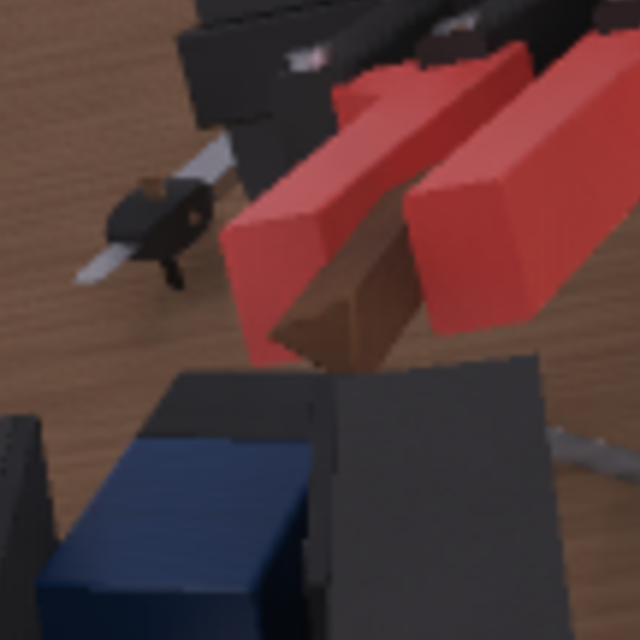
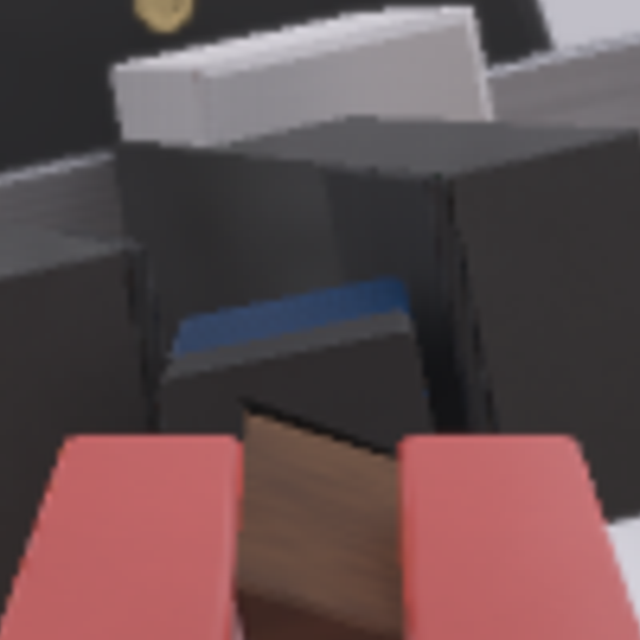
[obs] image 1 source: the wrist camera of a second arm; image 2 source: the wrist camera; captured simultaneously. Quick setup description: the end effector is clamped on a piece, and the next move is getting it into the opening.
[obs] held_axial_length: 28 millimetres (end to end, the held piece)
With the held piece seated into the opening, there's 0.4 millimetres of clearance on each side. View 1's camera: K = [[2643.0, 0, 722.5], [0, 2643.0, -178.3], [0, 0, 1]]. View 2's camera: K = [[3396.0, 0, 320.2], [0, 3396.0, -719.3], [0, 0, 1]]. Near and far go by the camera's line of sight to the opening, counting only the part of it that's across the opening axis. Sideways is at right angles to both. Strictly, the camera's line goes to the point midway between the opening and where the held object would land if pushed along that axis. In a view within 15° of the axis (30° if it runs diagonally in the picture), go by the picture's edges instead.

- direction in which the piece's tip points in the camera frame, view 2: [0.00, 0.10, 1.00]
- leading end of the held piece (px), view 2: (312, 483)

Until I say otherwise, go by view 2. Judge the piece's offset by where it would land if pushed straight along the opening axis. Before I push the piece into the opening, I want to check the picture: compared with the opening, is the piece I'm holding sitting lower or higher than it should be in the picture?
higher

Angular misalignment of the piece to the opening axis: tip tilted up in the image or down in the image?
up

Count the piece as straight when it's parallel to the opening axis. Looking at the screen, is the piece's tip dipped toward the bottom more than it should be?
No
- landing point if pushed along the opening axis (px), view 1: (271, 431)
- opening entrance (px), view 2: (307, 476)
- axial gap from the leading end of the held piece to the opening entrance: 12.0 mm

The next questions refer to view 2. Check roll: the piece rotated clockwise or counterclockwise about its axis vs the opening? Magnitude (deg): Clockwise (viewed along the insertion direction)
counterclockwise, 2°
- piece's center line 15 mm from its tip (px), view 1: (389, 257)
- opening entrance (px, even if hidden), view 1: (284, 453)
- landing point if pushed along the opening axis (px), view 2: (313, 441)
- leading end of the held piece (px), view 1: (326, 341)
